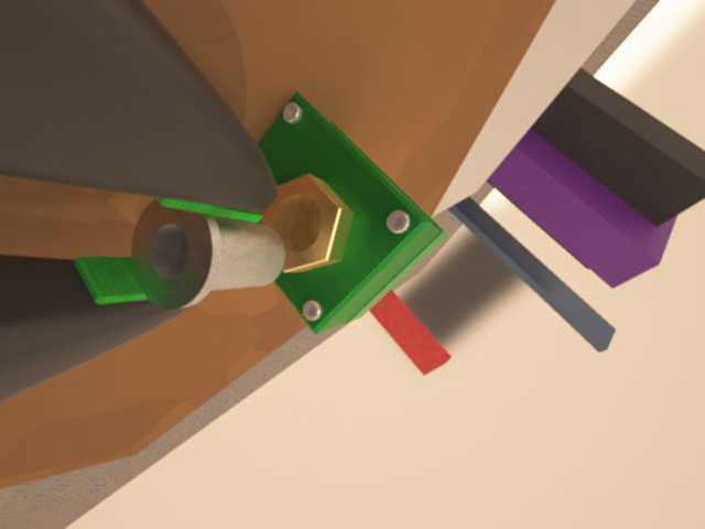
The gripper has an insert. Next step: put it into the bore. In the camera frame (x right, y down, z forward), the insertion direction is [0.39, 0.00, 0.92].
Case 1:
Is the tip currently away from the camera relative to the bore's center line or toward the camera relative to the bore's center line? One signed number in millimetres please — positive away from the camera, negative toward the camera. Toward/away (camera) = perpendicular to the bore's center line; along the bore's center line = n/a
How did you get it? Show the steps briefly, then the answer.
Tip at (259, 255), bore at (295, 223)
Gap along the axis ≈ 8.7 mm
Pushed straight in, it lands at (280, 256)
Its miss has a component of 11.9 px away from the camera
Scale that way ≈ 3.04 px/mm
Offset = 11.9 / 3.04 = 3.9 mm
So: 3.9

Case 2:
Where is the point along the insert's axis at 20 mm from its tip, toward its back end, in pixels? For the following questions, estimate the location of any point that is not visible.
(191, 252)

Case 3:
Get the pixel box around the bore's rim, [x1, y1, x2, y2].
[271, 194, 321, 252]

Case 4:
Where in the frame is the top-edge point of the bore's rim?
(298, 194)

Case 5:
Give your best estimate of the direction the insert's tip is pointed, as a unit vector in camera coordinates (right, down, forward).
[0.39, 0.00, 0.92]

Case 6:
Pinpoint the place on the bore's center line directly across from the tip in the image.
(275, 219)
